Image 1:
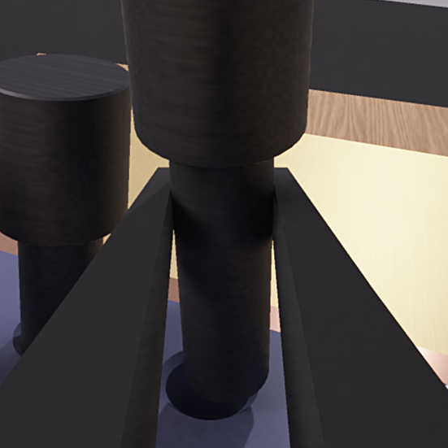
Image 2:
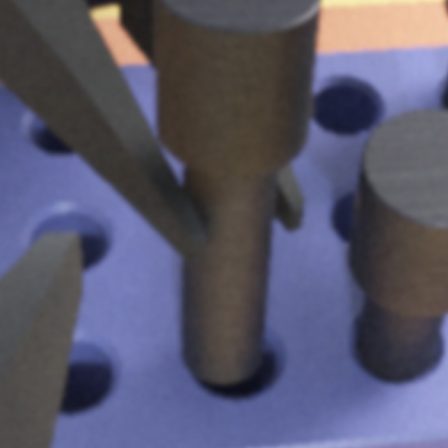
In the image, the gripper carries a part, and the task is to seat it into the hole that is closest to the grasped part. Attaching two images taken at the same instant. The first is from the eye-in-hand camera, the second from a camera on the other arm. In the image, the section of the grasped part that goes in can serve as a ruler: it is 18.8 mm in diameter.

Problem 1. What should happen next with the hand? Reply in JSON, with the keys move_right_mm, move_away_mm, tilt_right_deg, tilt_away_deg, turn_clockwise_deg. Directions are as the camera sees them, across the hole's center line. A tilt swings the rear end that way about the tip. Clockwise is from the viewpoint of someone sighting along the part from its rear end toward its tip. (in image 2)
{"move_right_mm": 3.5, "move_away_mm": 1.7, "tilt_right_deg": -1, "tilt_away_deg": -11, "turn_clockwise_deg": 0}
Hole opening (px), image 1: (208, 381)
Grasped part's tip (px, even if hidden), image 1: (226, 369)
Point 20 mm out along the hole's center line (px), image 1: (215, 308)
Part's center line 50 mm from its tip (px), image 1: (222, 189)
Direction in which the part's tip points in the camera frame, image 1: [0.02, 0.85, 0.53]
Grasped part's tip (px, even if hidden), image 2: (221, 355)
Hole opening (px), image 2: (236, 356)
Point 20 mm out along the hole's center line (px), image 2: (238, 309)
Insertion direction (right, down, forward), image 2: [-0.05, 0.63, 0.78]
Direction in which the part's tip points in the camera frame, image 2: [-0.07, 0.77, 0.64]
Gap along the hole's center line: 4 mm
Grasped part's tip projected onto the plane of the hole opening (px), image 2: (221, 363)
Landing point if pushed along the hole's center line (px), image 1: (225, 382)
